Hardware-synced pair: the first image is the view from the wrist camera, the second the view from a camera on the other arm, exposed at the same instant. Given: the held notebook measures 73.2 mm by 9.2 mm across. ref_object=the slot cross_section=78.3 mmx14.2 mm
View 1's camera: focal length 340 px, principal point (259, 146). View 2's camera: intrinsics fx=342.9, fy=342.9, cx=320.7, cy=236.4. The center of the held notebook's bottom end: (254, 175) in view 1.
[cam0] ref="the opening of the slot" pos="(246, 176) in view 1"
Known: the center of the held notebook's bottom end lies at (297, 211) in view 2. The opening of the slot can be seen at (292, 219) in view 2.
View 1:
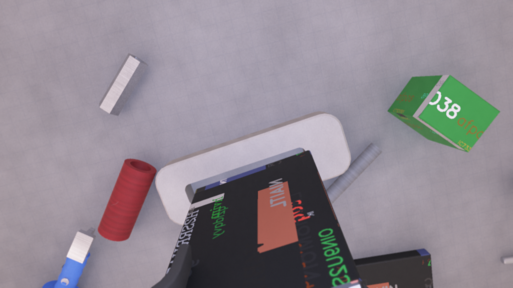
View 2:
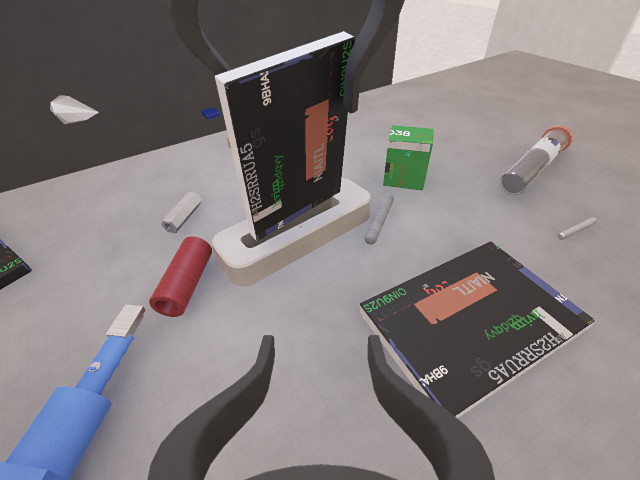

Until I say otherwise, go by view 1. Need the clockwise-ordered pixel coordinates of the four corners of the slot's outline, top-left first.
(183, 186), (303, 145), (310, 167), (191, 206)
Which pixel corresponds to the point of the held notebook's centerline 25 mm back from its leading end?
(253, 195)
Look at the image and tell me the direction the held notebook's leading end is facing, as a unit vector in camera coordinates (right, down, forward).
[0.00, -0.35, 0.94]
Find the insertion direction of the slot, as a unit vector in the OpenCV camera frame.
[-0.01, -0.18, 0.98]
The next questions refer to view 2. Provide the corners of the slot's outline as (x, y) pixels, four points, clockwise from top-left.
(238, 238), (329, 194), (341, 202), (248, 249)
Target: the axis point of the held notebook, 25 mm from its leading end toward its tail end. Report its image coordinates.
(296, 186)
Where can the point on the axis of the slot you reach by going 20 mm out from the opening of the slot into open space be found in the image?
(290, 196)
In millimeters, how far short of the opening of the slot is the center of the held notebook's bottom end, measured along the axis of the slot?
4.4 mm
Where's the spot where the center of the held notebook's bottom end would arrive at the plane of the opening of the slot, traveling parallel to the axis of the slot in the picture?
(298, 216)
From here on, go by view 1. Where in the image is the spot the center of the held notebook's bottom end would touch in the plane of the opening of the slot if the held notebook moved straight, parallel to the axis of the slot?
(254, 173)
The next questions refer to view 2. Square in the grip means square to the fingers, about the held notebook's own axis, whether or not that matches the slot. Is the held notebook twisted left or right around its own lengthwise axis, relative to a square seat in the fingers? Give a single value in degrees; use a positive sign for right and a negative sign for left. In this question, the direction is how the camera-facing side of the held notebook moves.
20.8
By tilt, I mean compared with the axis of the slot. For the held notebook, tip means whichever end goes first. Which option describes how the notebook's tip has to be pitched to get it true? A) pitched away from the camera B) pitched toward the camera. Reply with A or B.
B
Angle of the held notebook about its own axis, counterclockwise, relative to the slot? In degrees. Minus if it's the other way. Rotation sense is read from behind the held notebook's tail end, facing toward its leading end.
2.1
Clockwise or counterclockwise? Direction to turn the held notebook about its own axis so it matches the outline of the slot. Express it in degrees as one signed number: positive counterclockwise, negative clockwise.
-2.1
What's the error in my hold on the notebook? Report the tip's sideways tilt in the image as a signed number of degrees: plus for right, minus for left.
-1.7°
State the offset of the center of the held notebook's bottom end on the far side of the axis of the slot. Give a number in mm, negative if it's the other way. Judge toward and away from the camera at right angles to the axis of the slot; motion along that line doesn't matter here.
2.7
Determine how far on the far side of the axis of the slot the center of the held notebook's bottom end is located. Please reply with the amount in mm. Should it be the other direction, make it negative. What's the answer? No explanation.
2.7
